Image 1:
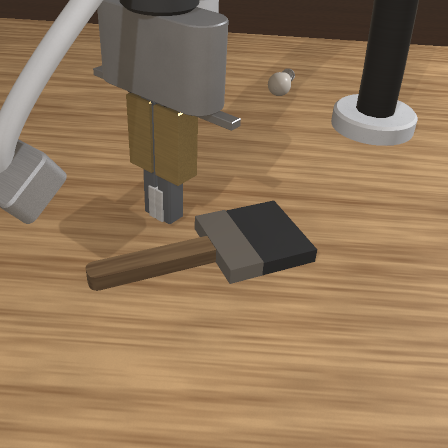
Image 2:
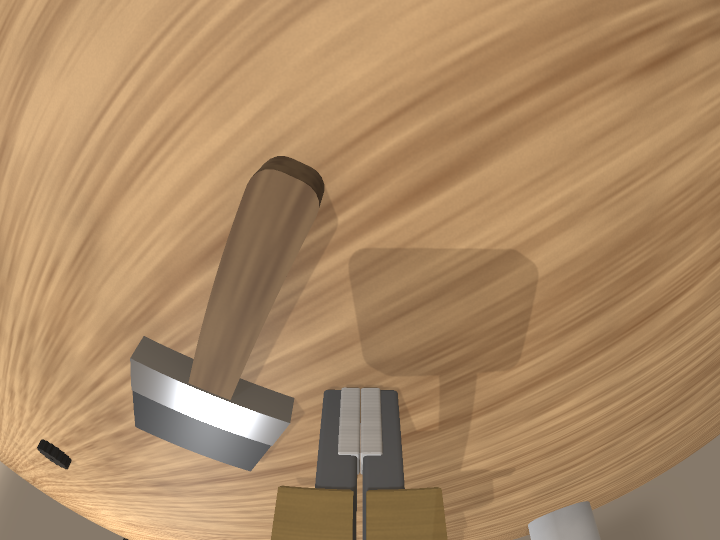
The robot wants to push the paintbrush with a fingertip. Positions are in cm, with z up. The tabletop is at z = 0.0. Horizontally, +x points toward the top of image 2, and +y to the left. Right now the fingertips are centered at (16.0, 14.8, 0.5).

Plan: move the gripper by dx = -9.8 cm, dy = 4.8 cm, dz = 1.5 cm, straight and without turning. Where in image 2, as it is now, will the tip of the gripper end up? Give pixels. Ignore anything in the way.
(282, 502)

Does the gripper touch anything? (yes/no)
no
